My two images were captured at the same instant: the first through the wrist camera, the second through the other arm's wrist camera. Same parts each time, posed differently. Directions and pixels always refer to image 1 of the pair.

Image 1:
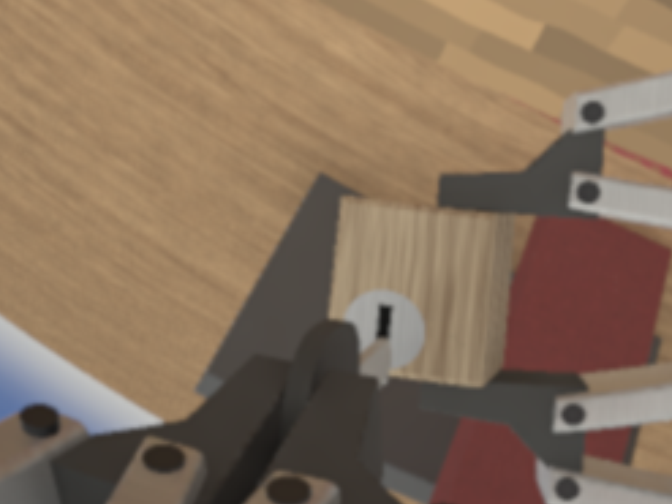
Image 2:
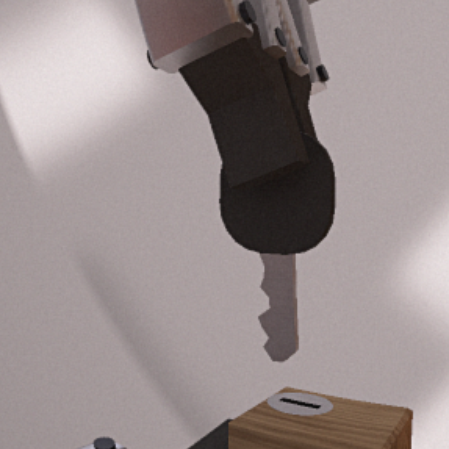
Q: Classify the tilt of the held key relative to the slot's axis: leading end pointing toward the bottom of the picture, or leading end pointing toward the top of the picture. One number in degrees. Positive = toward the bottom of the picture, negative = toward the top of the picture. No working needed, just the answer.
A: -5

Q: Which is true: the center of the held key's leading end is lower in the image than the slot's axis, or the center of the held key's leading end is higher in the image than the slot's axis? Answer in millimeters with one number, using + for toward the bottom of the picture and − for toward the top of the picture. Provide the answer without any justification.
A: 3.9

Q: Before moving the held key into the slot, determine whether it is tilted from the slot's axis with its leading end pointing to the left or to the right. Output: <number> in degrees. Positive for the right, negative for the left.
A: -2

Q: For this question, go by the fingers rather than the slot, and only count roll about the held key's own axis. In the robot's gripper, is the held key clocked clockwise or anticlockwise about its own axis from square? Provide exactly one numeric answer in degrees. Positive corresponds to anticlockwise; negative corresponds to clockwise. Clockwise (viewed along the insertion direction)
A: 0

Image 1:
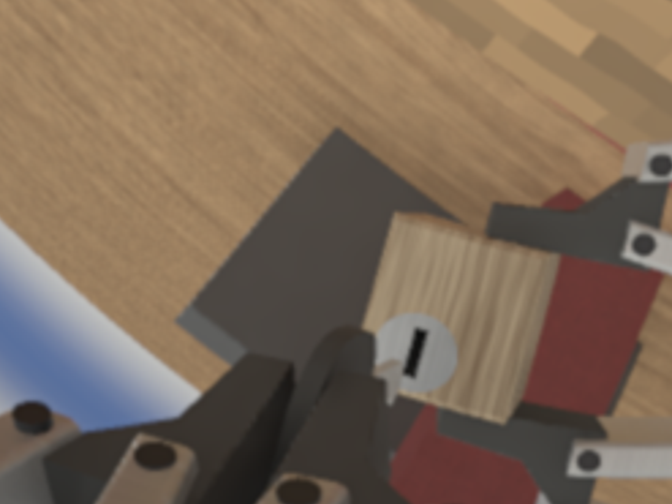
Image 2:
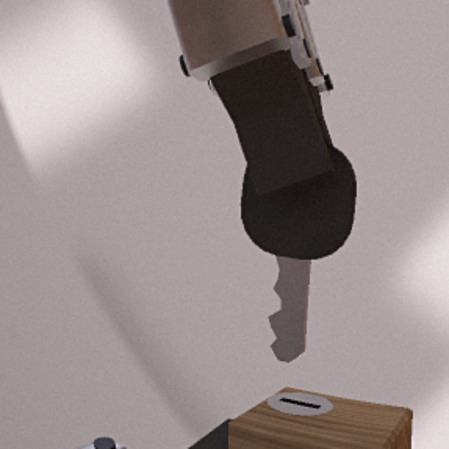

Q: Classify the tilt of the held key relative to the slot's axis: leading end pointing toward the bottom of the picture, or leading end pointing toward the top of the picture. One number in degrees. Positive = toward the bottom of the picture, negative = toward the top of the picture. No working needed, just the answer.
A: 1

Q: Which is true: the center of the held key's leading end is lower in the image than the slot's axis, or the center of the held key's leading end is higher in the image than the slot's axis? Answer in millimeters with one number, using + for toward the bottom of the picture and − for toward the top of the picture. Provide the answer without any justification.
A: 3.8

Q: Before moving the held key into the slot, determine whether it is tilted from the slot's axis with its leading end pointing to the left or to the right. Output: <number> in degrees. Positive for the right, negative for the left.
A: 0

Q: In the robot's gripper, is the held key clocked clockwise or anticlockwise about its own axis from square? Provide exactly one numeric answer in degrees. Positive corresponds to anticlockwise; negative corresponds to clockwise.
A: -10

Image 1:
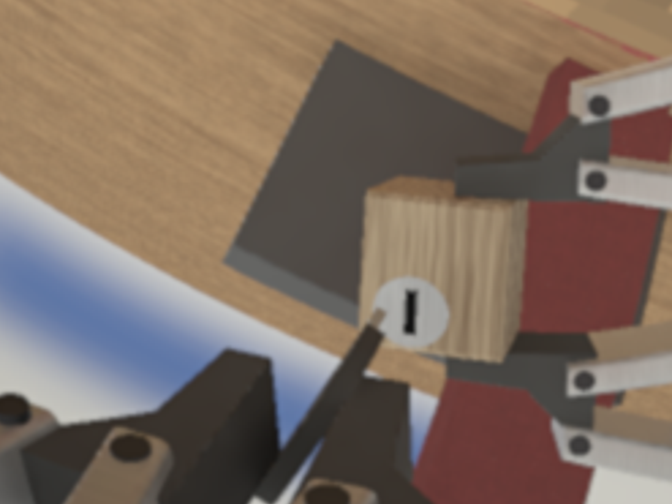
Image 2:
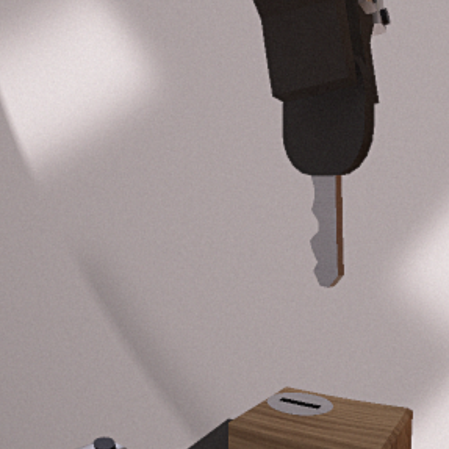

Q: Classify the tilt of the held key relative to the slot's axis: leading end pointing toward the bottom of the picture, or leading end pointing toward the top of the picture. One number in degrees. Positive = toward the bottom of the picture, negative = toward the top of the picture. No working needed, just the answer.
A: -5

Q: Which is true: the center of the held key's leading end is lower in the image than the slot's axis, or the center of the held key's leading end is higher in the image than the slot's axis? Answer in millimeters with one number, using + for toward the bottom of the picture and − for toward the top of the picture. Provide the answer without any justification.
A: -5.3

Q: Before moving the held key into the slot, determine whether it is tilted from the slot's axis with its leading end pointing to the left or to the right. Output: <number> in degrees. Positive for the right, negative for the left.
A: -5

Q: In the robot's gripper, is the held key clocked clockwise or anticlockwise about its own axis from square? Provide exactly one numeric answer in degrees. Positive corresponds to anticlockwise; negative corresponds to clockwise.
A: -28

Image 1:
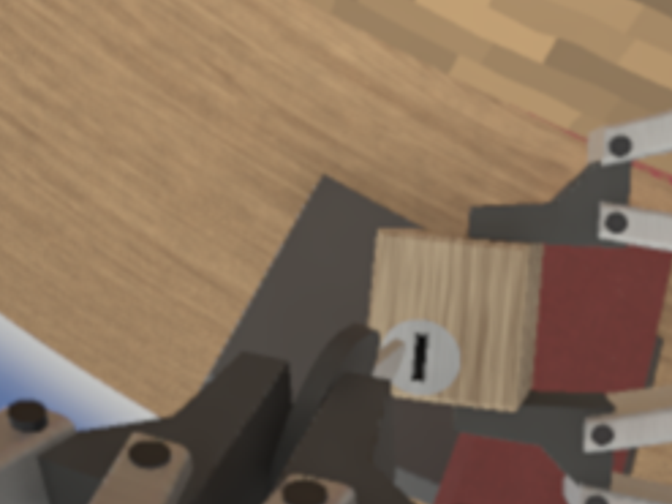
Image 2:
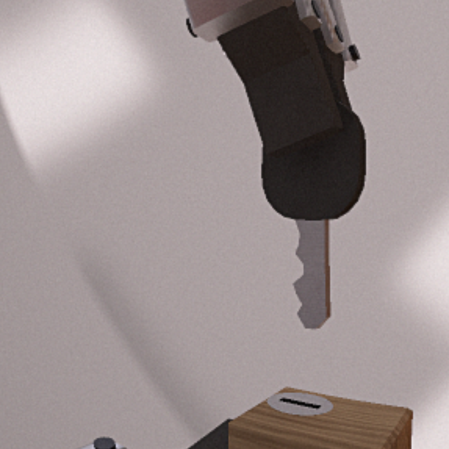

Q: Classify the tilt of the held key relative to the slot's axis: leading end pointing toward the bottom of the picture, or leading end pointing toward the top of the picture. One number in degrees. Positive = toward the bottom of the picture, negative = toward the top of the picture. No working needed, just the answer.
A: -5

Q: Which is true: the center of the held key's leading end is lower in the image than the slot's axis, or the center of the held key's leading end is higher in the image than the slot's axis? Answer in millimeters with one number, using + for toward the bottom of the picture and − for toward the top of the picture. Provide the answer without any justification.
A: -2.3

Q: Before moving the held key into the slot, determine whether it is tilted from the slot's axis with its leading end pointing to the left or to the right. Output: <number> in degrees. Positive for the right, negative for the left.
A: 0

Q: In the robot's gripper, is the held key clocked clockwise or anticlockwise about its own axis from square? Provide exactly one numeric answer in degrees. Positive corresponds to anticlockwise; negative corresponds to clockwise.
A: -14

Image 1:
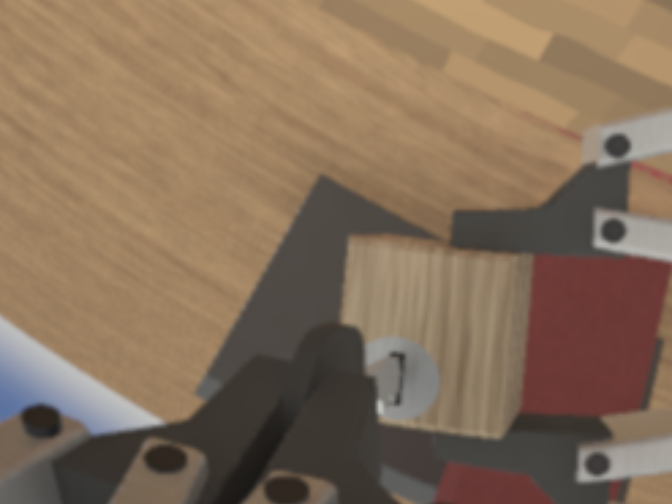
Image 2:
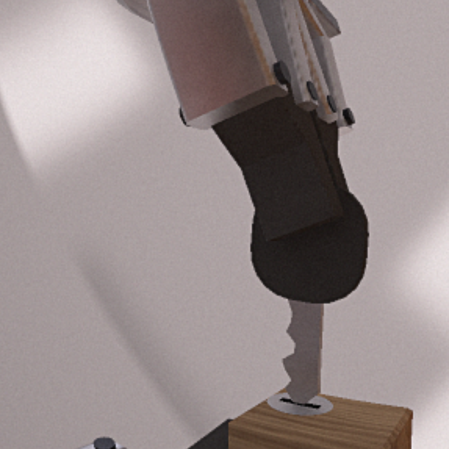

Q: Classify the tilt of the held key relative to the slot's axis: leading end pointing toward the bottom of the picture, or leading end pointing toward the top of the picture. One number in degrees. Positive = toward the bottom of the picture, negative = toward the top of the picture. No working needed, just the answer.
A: 0

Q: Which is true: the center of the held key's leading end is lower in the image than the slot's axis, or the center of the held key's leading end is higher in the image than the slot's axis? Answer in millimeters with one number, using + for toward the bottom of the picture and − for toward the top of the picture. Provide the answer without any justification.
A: 0.0

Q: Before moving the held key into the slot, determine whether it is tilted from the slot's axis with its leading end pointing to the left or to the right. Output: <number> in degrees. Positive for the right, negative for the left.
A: 0

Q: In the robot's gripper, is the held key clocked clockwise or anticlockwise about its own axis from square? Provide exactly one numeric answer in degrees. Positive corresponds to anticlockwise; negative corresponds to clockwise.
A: 0
